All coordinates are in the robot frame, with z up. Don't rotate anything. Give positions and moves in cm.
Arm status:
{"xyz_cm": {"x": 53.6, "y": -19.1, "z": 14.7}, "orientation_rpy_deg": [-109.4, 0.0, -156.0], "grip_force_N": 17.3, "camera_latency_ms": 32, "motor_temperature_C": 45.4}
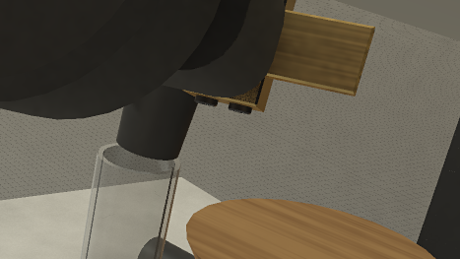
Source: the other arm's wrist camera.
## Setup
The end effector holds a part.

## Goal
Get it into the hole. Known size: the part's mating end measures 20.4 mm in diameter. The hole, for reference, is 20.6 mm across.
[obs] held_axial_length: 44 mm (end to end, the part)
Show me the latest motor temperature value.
45.4 C
